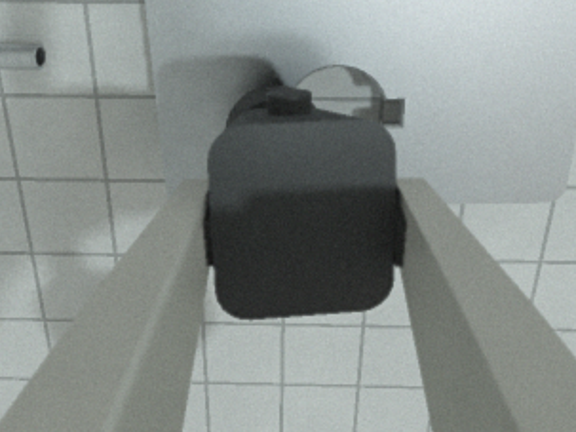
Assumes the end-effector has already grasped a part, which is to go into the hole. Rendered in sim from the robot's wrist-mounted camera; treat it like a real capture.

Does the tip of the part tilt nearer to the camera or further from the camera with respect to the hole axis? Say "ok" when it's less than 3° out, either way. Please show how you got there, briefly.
If it were straight, the part would be seen about 24° from end-on
It's seen about 15° from end-on
Its tail end leans 24 - 15 = 9° nearer to the camera, so its tip points further from the camera
Answer: Further

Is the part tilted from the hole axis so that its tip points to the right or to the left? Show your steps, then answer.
Tip at (273, 132)
50 mm back along its center line: (291, 185)
If it were straight, that would be at (269, 217)
The difference has a component of 25.5 px to the right
At about 4.27 px/mm, that's 25.5 / 4.27 = 6.0 mm
Its tail end leans asin(6.0 / 50) = 7° that way, so its tip points to the left
Answer: Left

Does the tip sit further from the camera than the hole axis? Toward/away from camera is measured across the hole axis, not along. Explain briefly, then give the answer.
Tip at (273, 132), hole at (336, 114)
Gap along the axis ≈ 3.1 mm
Pushed straight in, it lands at (273, 128)
Its miss has a component of 7.7 px further from the camera
Scale that way ≈ 2.81 px/mm
Offset = 7.7 / 2.81 = 2.7 mm
Answer: Yes

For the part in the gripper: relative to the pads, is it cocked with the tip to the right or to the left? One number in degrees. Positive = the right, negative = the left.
-7
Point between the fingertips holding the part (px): (302, 198)
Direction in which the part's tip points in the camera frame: [-0.08, -0.19, 0.98]
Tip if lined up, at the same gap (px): (337, 118)
